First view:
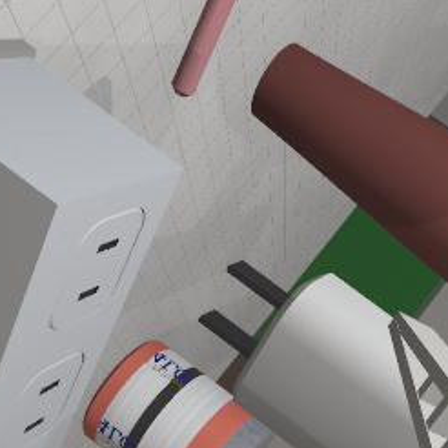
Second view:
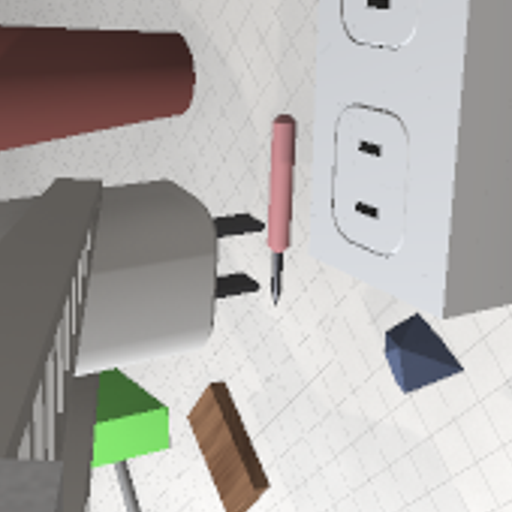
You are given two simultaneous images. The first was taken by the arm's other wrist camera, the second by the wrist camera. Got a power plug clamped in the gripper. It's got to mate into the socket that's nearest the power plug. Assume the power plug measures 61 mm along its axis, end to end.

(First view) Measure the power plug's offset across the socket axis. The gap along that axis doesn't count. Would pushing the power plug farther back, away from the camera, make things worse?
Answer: No
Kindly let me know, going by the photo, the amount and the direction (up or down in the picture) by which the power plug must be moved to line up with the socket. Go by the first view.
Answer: Down, 11.7 mm
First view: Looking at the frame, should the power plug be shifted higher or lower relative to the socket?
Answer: Lower
